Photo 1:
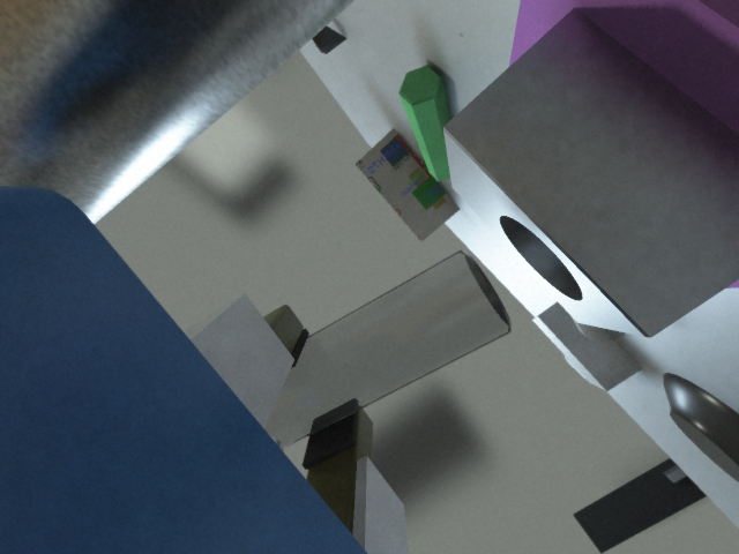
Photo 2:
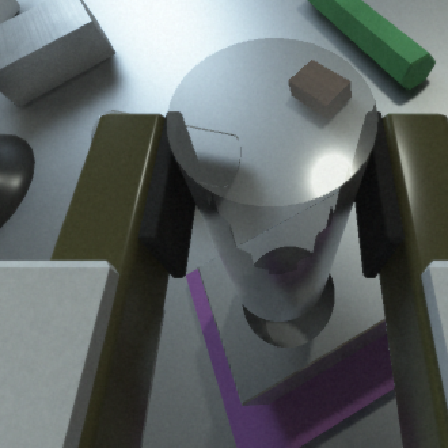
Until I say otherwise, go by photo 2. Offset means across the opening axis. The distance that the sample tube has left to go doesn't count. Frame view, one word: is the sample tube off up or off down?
up
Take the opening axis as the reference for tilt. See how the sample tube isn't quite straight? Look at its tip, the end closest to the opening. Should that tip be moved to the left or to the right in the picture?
Right
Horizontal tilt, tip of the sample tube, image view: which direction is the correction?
Right
